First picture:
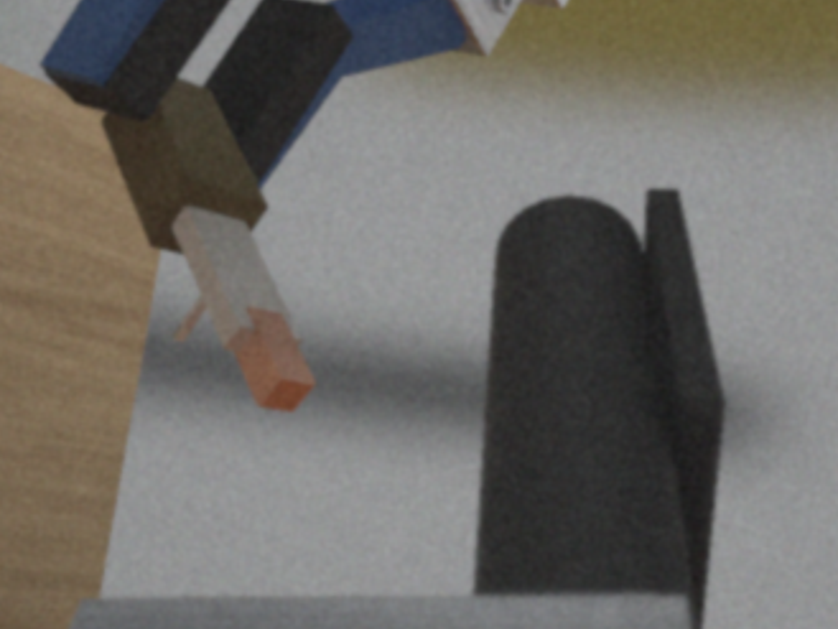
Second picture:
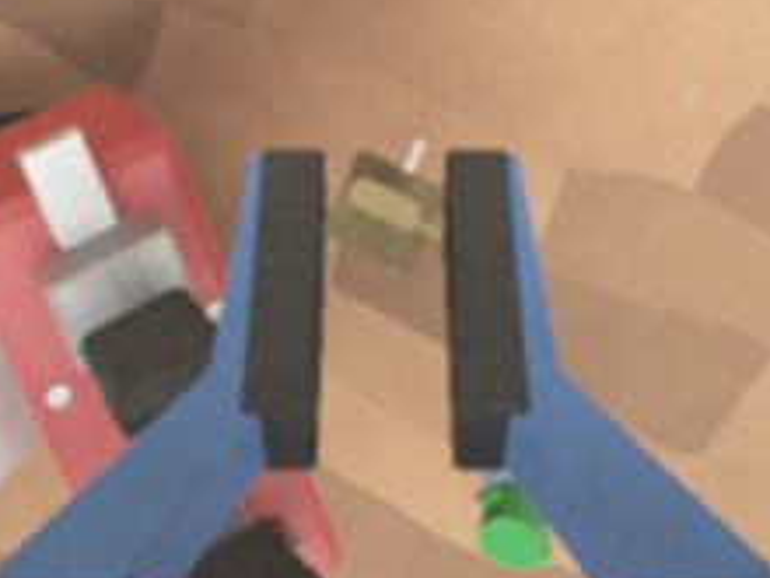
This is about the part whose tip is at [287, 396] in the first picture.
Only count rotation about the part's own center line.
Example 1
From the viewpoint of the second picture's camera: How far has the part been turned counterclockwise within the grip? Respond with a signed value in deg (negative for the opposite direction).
-25

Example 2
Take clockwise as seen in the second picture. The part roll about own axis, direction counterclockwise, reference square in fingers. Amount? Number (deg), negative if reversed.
-25

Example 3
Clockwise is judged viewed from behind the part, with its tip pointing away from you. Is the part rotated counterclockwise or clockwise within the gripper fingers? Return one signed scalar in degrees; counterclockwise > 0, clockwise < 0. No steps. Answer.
-25
